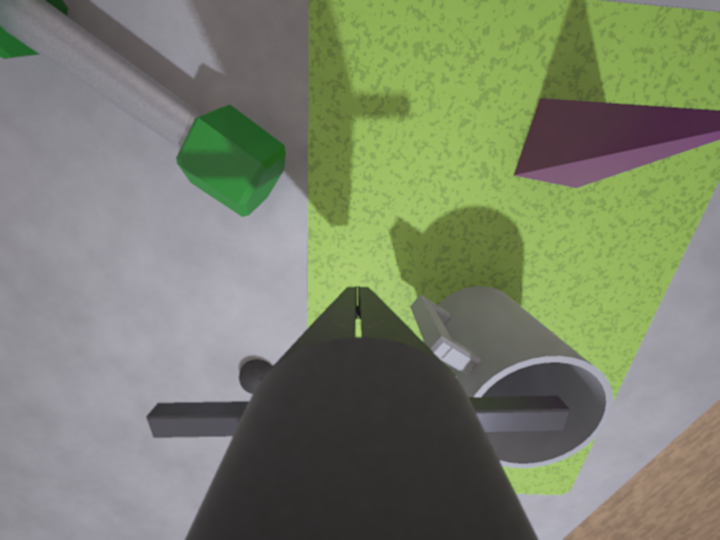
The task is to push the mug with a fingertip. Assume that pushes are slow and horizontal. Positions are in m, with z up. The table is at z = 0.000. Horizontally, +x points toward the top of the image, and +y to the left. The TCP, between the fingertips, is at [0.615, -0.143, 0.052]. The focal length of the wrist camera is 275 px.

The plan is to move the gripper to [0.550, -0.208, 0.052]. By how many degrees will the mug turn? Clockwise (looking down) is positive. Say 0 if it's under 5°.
-20
